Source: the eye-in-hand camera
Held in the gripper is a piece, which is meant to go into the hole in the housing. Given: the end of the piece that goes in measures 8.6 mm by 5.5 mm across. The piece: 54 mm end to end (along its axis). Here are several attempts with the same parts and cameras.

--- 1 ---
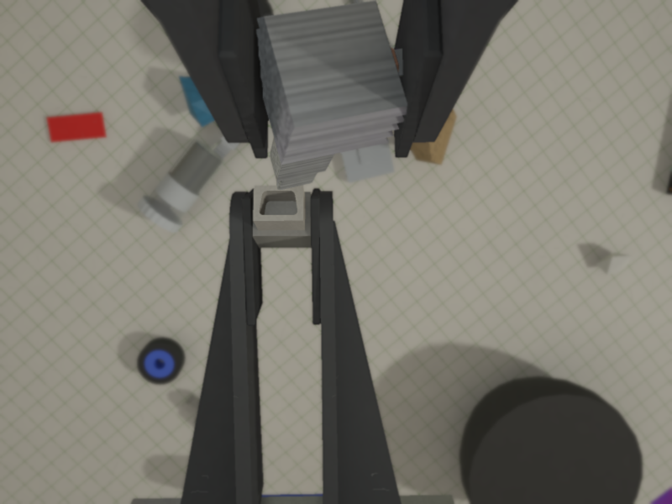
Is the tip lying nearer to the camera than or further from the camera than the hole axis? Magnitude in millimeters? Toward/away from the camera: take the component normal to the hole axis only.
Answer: 3 mm further
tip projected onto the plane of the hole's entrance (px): [295, 188]

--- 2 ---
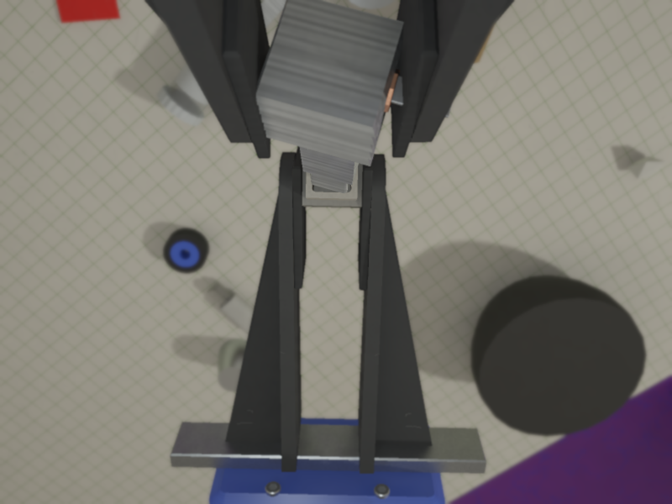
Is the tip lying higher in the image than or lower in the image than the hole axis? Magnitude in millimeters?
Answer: 0 mm
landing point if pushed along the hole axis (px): [331, 179]

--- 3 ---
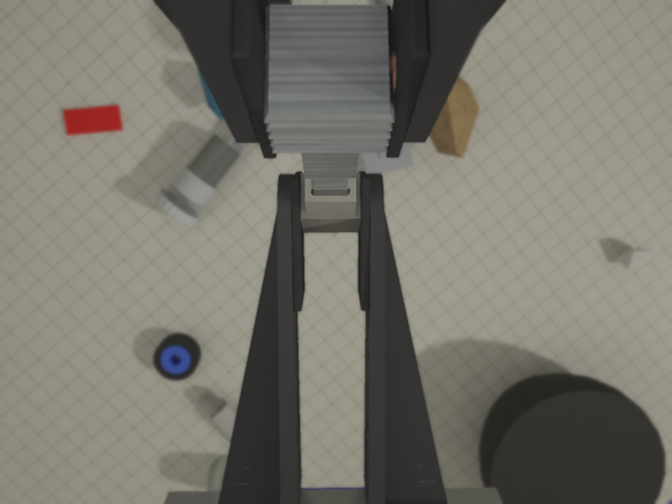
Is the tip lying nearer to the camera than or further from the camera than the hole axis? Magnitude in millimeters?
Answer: 0 mm
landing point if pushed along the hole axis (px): [330, 183]

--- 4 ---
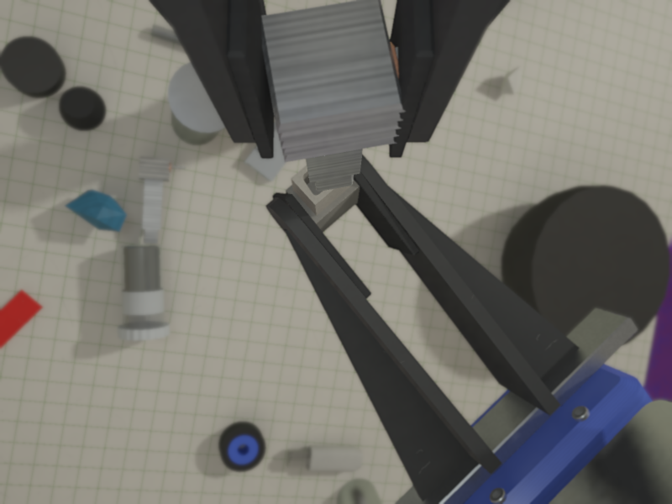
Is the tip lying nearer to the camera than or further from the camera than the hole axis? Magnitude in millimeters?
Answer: 3 mm nearer
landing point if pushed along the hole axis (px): [332, 185]

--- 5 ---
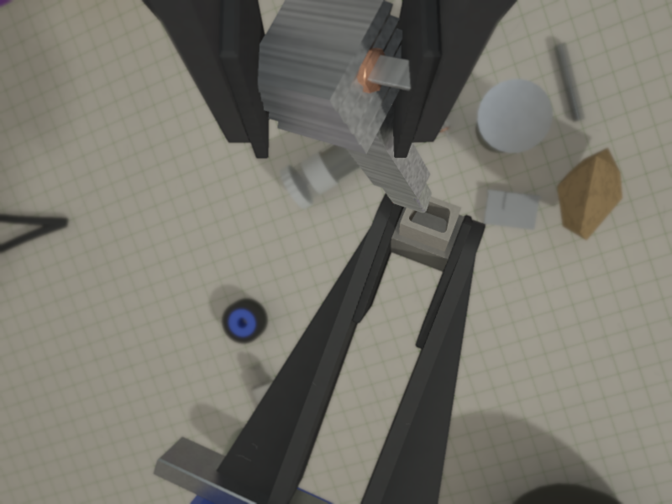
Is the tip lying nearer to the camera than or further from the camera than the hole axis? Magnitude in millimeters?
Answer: 1 mm further
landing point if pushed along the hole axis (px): [412, 209]

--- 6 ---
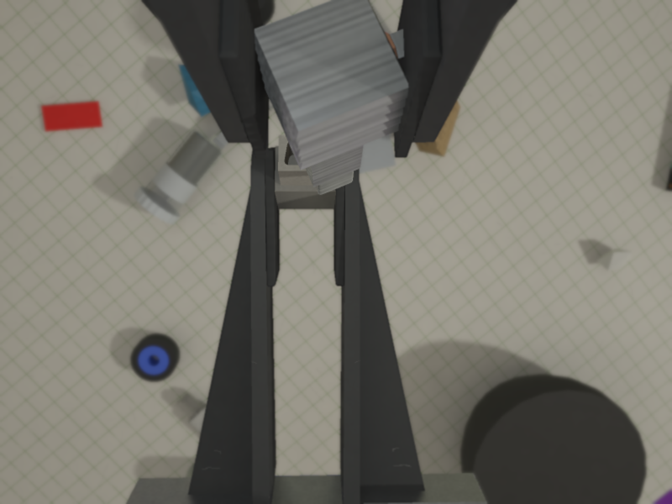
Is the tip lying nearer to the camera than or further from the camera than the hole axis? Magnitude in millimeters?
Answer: 6 mm nearer
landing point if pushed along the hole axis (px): [331, 179]

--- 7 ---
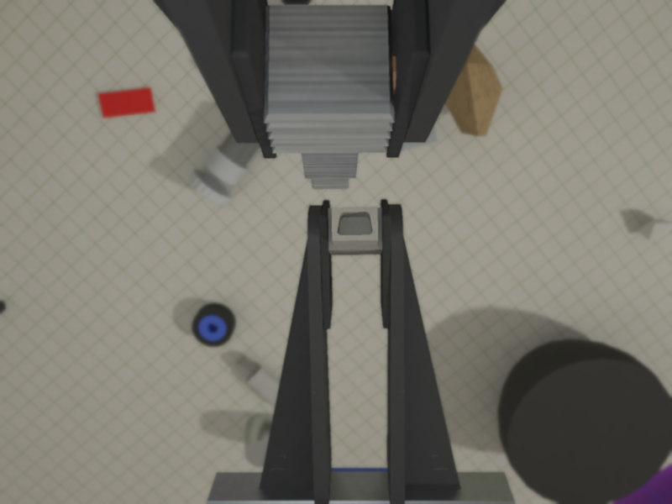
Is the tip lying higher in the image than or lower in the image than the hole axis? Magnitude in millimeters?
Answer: 7 mm higher
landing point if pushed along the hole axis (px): [334, 196]

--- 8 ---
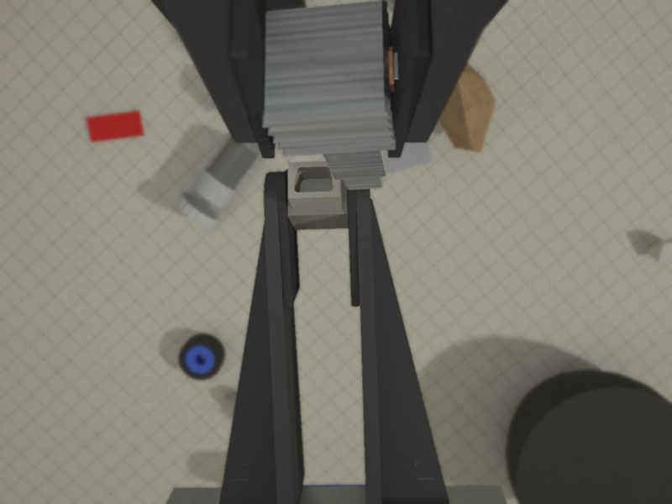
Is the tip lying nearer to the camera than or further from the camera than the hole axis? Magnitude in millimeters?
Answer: 3 mm nearer
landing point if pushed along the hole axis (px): [365, 182]
